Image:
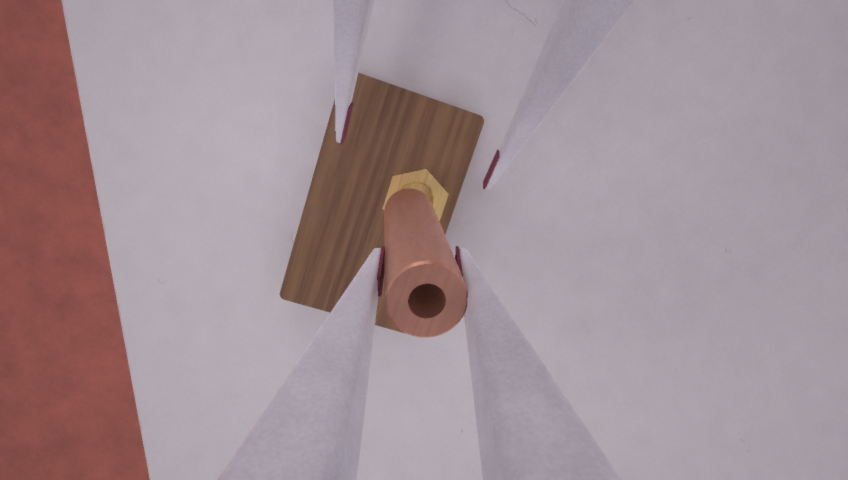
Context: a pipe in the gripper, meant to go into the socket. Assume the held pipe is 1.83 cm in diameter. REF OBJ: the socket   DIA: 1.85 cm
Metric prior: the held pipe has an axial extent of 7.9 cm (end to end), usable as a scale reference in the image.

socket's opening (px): (415, 201)
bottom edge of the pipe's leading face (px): (408, 236)
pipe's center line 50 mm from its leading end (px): (418, 257)
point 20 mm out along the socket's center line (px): (418, 207)
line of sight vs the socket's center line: 9 degrees
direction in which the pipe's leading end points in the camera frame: [-0.08, -0.30, 0.95]
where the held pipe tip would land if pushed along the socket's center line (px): (402, 190)
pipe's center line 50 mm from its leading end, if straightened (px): (417, 243)
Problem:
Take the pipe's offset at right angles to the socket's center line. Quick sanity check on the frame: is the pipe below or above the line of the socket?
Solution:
Above
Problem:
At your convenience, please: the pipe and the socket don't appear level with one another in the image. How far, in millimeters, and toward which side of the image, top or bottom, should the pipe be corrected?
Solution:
Toward the bottom, 6 mm
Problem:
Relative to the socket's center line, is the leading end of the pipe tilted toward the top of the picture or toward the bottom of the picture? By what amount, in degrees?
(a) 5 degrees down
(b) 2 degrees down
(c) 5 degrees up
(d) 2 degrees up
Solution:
c
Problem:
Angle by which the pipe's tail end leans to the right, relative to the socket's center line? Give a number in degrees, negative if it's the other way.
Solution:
0
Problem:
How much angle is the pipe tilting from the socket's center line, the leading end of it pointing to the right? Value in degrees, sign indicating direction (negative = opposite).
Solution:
0
